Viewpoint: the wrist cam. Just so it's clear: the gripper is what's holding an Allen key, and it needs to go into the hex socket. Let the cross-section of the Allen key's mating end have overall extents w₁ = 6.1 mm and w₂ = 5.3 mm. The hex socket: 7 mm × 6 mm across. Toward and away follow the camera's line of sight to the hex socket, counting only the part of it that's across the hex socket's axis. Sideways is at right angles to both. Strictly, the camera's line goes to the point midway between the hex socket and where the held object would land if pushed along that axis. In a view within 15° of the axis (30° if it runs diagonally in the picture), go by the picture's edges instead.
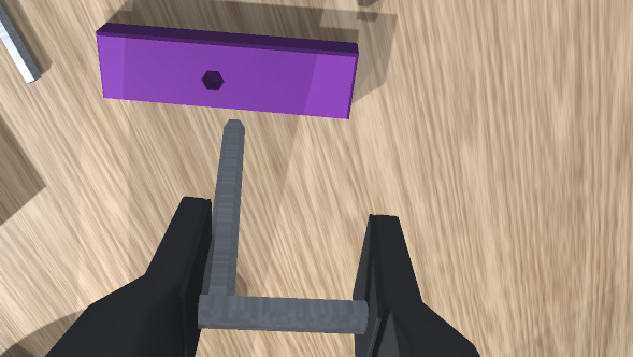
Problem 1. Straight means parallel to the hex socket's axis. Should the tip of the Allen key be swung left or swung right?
It should be swung right.
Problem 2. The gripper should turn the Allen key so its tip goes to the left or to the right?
So the tip goes to the right.
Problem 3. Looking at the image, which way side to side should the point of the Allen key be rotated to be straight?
Right
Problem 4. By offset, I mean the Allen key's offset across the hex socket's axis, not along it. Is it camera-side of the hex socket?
No.
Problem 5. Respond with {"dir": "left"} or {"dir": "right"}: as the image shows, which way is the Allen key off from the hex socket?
{"dir": "right"}
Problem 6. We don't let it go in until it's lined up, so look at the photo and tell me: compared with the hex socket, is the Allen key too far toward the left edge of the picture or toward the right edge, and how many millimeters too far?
Toward the right edge, 10.9 mm
